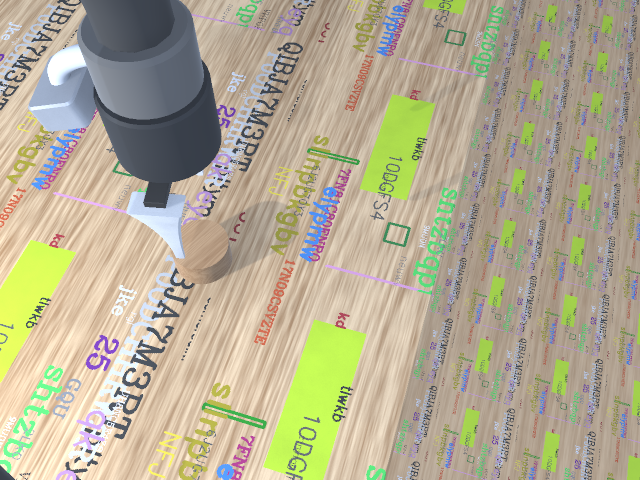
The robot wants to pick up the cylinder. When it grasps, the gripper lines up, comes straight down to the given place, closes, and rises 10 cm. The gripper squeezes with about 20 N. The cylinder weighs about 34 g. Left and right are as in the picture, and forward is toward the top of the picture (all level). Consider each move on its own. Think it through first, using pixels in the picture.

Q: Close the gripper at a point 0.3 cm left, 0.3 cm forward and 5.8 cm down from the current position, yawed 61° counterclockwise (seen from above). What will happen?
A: Open fingertips: (164, 227) and (234, 269)
Their height above the table: 1.7 cm
Way in: clear.
The fingers overlap it by 1.0 cm from their tips.
Width at the pads: 5.0 cm
Once gripped, the pads press on it head-on.
Weight: about 34 g
Center of mass: (201, 251), 0.1 cm horizontally from the middle of where it's gripped
The pads can hold that.
Answer: It's held firmly, and lifts cleanly.

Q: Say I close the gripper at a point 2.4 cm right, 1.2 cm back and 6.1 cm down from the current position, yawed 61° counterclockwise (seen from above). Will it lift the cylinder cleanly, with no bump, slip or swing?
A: Open fingertips: (192, 243) and (263, 286)
Their height above the table: 1.4 cm
Way in: a finger hits the cylinder at (191, 233).
Answer: No

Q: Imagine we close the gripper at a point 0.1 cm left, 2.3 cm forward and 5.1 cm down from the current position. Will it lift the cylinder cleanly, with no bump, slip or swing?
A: Open fingertips: (193, 262) and (209, 188)
Their height above the table: 2.4 cm
Way in: a finger hits the cylinder at (189, 260).
Answer: No.
